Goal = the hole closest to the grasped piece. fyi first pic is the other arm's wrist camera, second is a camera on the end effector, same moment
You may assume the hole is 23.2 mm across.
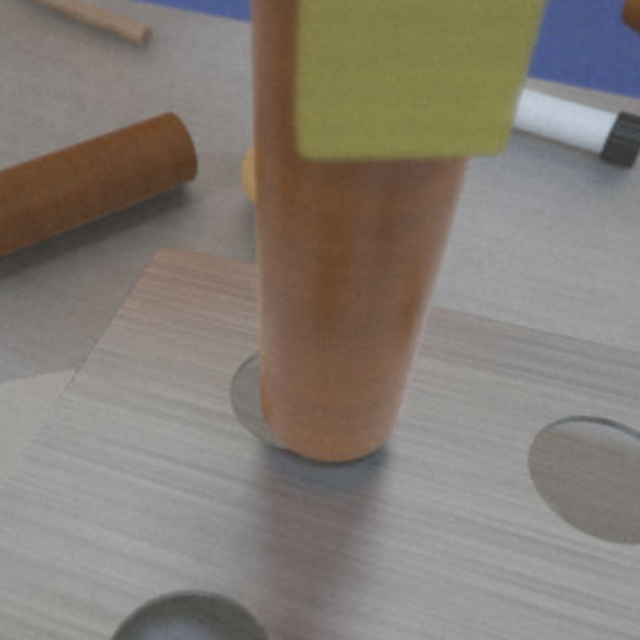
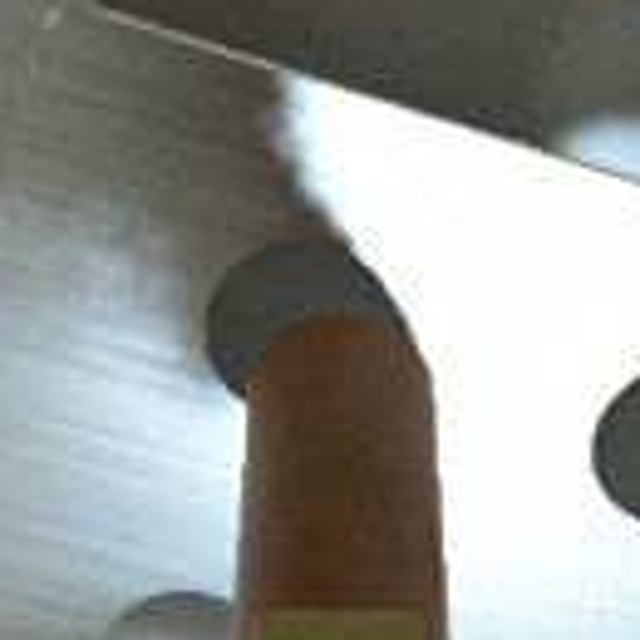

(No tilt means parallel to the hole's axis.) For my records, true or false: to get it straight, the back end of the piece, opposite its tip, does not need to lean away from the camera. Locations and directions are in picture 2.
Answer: True

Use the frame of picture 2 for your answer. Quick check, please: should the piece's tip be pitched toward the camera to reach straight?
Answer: No

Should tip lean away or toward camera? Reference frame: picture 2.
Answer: away

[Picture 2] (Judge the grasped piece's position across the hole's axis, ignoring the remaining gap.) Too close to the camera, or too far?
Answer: Too far.

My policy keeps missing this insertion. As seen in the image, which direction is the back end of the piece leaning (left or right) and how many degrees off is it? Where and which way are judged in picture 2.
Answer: Left, 2 degrees

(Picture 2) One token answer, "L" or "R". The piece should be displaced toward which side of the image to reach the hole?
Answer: L
